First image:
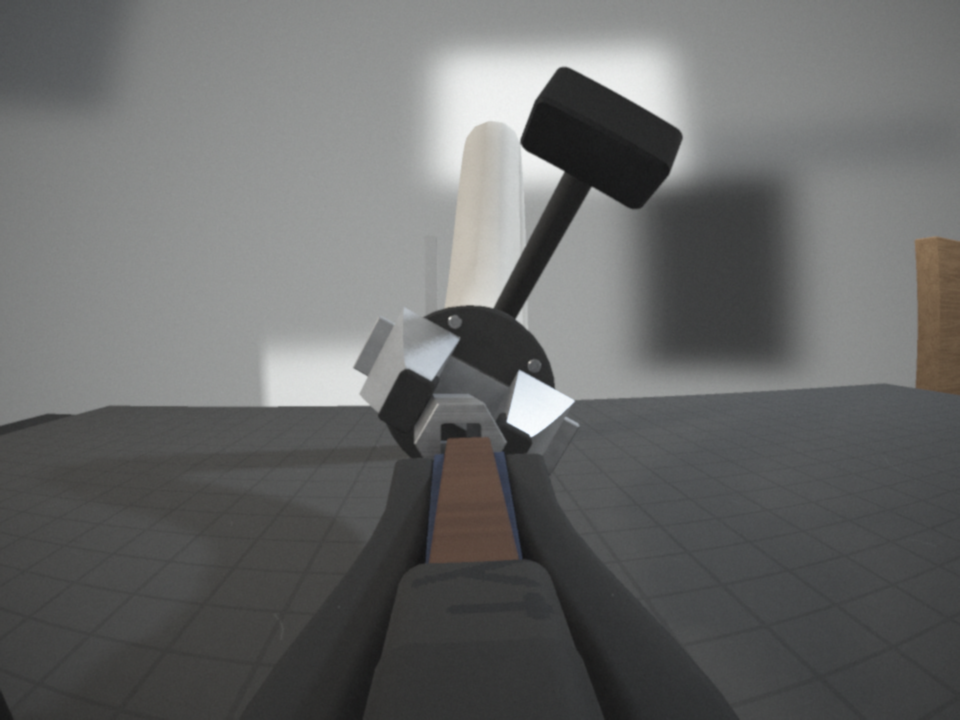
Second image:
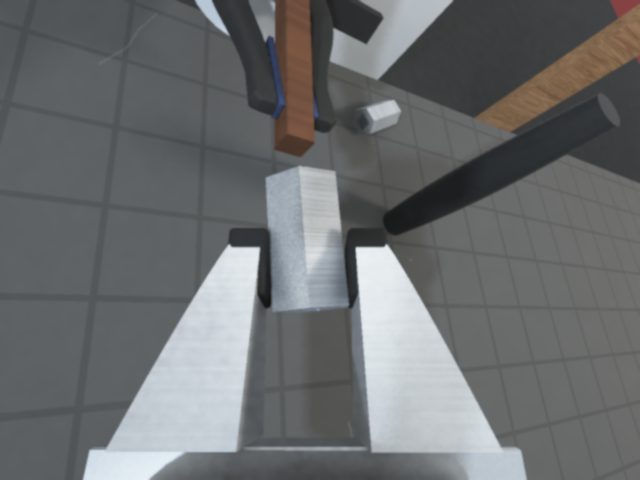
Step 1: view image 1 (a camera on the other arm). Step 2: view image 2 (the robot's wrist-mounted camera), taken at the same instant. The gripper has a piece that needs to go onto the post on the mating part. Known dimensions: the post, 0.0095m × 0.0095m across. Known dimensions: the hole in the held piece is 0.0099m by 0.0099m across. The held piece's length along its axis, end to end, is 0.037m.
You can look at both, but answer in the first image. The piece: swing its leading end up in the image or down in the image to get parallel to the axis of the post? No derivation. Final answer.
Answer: down
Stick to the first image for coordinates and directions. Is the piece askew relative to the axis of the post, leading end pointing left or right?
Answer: right
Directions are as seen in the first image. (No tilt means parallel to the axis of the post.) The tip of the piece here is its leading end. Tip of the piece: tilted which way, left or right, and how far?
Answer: 5° to the right
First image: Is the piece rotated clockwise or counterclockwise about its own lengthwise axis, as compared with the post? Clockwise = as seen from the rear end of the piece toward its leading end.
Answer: counterclockwise
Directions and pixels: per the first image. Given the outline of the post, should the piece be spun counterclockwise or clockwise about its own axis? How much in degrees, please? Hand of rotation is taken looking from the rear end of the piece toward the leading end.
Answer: clockwise, 3°
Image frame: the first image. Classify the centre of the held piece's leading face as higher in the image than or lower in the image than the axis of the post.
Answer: higher
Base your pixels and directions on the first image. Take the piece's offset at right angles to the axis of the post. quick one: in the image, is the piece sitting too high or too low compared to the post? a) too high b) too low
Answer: a
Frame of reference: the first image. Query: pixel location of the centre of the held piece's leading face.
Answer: (461, 443)
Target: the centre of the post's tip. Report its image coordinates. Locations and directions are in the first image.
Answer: (469, 458)
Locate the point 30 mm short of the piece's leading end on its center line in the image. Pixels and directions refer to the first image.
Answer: (452, 428)
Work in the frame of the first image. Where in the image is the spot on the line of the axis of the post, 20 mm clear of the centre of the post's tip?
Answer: (468, 439)
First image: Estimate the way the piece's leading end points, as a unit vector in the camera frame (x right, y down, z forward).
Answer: [0.12, -0.01, -0.99]
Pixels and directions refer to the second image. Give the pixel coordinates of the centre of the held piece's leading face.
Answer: (301, 181)
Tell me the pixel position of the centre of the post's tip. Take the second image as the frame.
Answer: (294, 146)
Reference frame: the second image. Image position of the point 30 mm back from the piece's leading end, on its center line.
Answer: (309, 283)
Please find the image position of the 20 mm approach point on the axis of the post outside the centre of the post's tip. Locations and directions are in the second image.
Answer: (295, 206)
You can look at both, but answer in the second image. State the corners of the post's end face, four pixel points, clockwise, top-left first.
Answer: (287, 133), (315, 142), (300, 157), (273, 149)
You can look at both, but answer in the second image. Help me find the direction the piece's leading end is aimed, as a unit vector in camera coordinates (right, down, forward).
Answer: [-0.08, -0.97, 0.25]
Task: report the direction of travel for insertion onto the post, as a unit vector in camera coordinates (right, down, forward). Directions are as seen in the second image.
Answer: [-0.03, -0.94, 0.34]
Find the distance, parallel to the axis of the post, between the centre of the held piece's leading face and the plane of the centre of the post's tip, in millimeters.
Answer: 12.0 mm
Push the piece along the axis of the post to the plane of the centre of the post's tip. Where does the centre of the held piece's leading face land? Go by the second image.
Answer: (300, 146)
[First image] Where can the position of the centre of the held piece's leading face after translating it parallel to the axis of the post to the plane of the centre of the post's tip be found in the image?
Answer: (460, 455)
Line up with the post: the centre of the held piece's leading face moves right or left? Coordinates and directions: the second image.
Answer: left
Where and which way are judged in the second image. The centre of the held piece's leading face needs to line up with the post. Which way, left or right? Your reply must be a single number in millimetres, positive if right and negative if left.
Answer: -2.0
